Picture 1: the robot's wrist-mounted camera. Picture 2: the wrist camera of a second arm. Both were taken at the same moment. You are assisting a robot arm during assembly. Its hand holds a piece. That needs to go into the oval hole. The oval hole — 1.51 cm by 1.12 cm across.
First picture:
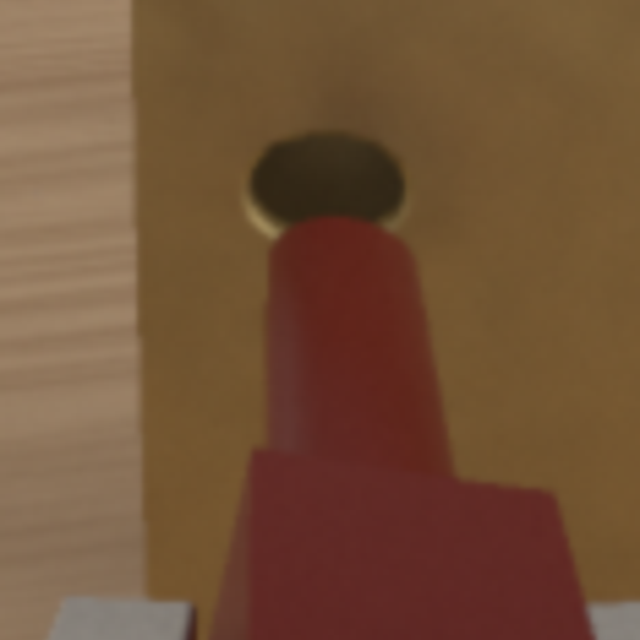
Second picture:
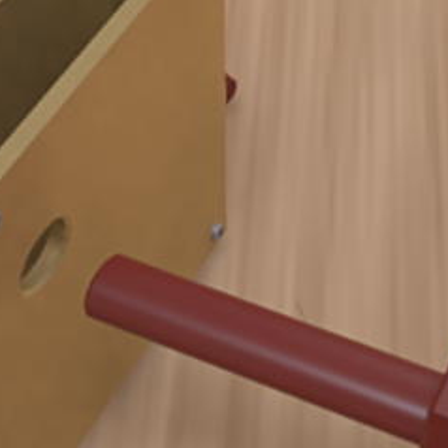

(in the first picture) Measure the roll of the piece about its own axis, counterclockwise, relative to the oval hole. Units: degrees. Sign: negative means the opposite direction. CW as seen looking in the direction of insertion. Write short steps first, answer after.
Across its tip, its midline runs from x=276, y=253 to x=408, y=275
Matched to the oval hole, that would run from x=275, y=265 to x=409, y=264
So it's rolled about 11° clockwise
Final answer: -11
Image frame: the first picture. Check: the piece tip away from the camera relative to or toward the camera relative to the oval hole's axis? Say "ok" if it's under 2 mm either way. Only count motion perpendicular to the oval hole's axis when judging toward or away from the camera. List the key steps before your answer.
The first picture: tip at x=342, y=265, oval hole at x=326, y=191
The second picture: tip at x=100, y=283, oval hole at x=46, y=256
Let g be the gap along the axis, d the offset away from the first picture's camera, and s the offset to the right in the first picture
s ≈ 2.0 mm
In the first picture it looks 6.8 mm out along the axis: 0.34 g + 0.94 d - 0.01 s = 6.8
In the second picture it looks 10.6 mm out along the axis: 0.92 g + 0.32 d + 0.24 s = 10.6
Solving: g = 9.7 mm, d = 3.7 mm
Final answer: Away
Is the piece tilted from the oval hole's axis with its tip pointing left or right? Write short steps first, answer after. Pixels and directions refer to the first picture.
Tip at x=342, y=265
50 mm back along its center line: x=365, y=519
If it were straight, that would be at x=324, y=521
The difference has a component of 41.1 px right
At about 14.52 px/mm, that's 41.1 / 14.52 = 2.8 mm
Its tail end leans asin(2.8 / 50) = 3° that way, so its tip points left
Final answer: Left
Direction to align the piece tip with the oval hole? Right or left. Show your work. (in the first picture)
Tip at x=342, y=265, oval hole at x=326, y=191
Gap along the axis ≈ 9.7 mm
Pushed straight in, it lands at x=345, y=228
Its miss has a component of 21.2 px right
Scale that way ≈ 10.49 px/mm
Offset = 21.2 / 10.49 = 2.0 mm
Final answer: Left
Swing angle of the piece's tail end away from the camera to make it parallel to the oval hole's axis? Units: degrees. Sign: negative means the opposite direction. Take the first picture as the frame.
0
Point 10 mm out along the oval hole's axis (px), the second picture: x=95, y=277
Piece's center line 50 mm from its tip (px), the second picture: x=376, y=388
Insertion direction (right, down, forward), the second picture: [-0.86, -0.34, 0.39]
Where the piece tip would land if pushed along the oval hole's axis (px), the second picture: x=53, y=262
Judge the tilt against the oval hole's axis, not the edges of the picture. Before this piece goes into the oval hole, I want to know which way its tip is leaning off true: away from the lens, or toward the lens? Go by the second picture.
Toward the lens
